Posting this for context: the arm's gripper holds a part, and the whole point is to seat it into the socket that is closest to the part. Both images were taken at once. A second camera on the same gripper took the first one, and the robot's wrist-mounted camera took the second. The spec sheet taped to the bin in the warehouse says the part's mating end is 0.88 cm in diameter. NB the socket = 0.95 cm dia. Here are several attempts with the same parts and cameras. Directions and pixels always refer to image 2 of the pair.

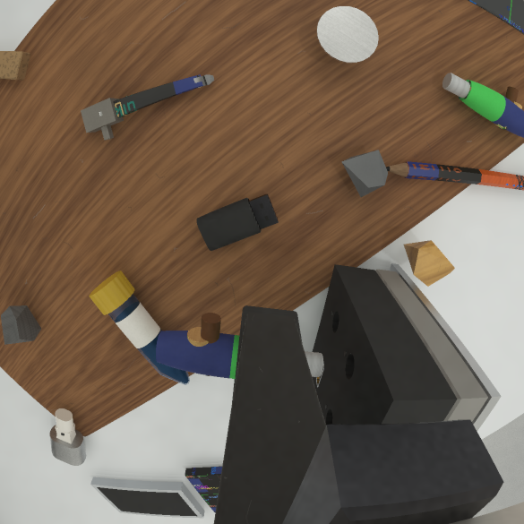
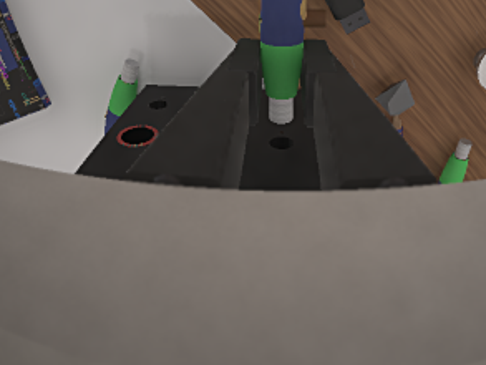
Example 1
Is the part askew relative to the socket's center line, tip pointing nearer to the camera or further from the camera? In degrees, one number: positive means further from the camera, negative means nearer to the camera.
0

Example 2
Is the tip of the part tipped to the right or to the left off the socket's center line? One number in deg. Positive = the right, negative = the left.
0

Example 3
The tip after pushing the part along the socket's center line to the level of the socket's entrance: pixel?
[280, 142]

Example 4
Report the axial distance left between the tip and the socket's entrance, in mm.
11.1 mm

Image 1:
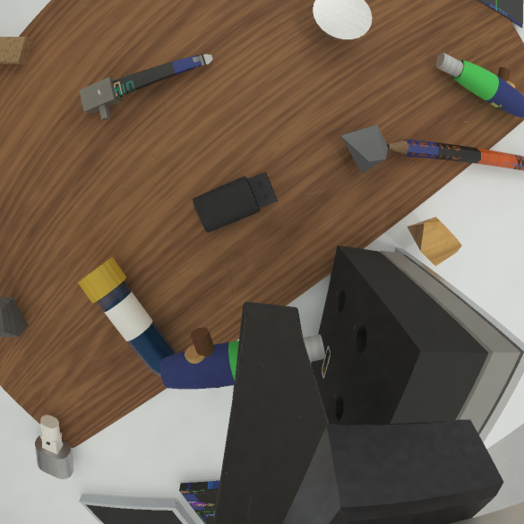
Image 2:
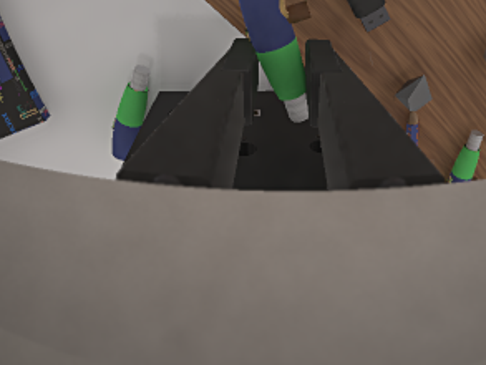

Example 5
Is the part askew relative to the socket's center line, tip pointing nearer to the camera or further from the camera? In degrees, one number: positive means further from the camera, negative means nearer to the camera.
4

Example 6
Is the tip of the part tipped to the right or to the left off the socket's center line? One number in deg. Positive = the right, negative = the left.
19

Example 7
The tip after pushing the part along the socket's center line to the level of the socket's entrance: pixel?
[300, 138]

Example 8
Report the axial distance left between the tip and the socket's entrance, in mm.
10.5 mm

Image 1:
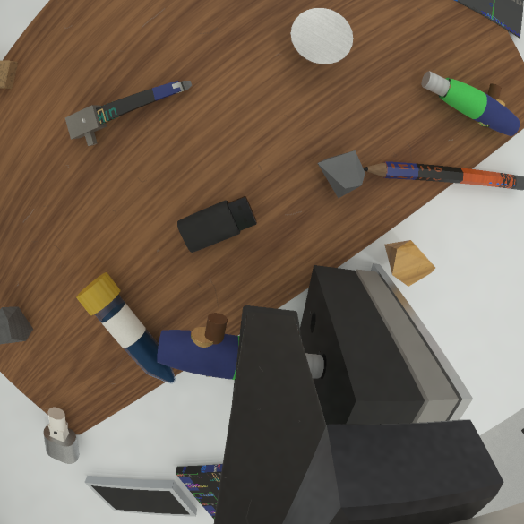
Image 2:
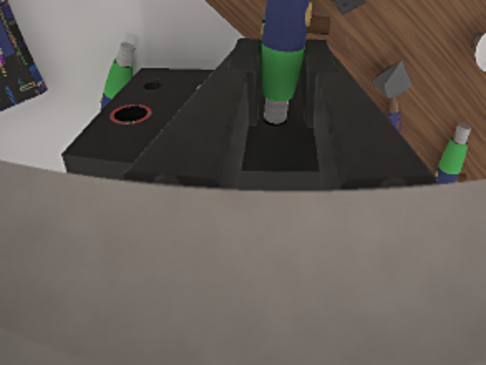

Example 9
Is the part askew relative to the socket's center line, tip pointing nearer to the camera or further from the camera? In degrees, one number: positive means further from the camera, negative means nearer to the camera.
5

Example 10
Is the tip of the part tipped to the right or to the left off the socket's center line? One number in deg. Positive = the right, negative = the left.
-5

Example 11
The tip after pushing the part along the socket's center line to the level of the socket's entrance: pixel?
[275, 120]

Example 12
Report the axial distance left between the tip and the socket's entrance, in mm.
1.3 mm

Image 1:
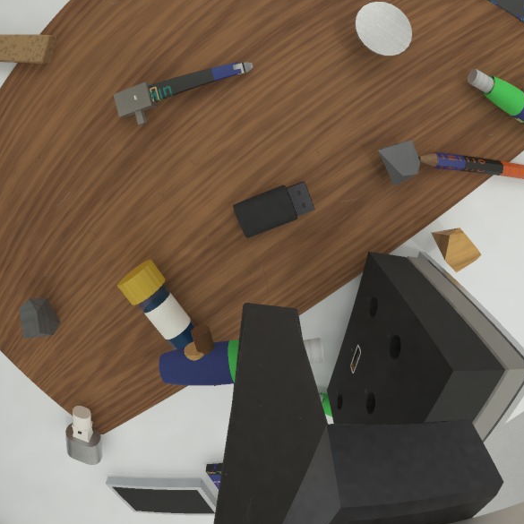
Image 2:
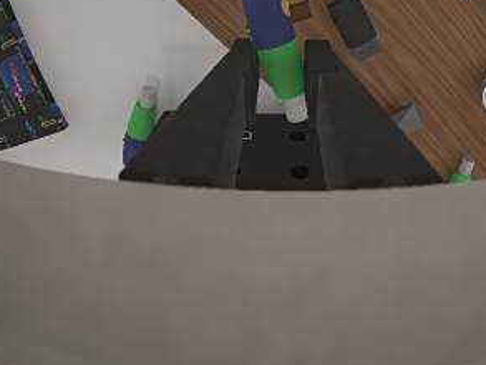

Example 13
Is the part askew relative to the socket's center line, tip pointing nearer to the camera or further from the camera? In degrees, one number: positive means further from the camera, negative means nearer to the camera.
1

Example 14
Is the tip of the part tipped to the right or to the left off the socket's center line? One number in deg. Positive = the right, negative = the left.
17

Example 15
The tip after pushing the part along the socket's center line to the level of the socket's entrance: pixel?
[296, 175]

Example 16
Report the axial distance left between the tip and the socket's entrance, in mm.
28.4 mm

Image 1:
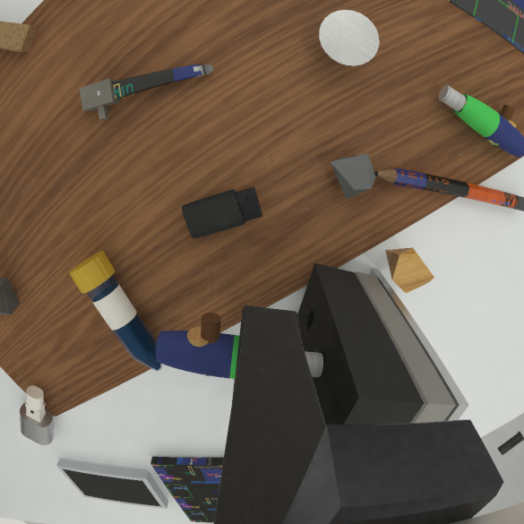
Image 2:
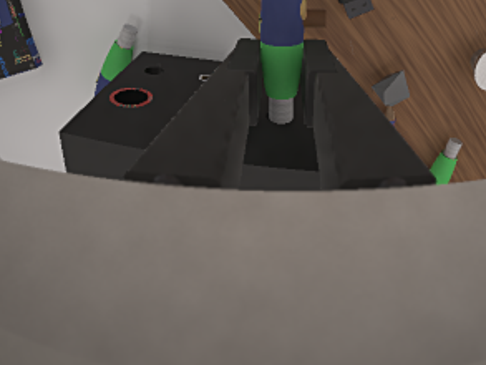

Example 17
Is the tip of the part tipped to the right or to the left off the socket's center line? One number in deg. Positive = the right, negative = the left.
6

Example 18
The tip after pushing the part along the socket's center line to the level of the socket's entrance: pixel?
[280, 119]

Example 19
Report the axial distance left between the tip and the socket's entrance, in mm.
0.6 mm

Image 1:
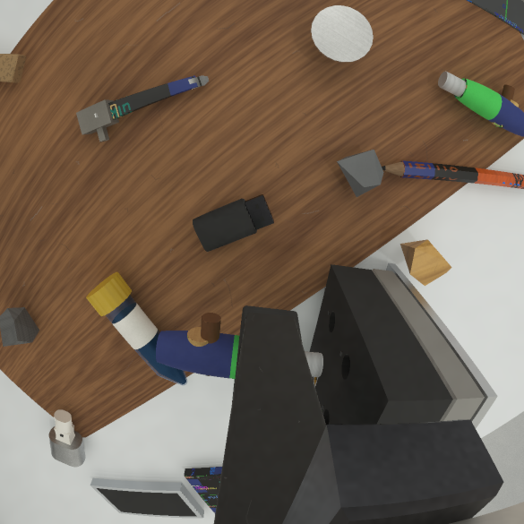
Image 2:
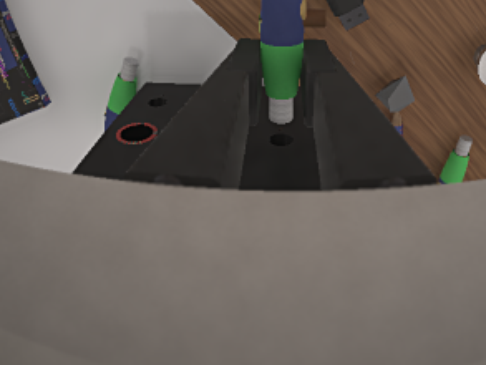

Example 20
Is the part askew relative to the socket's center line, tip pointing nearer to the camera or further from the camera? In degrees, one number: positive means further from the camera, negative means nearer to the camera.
0

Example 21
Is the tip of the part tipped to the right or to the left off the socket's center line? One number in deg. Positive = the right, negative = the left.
0

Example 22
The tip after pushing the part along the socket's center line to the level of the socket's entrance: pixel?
[280, 139]

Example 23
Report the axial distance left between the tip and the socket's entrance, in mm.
9.6 mm
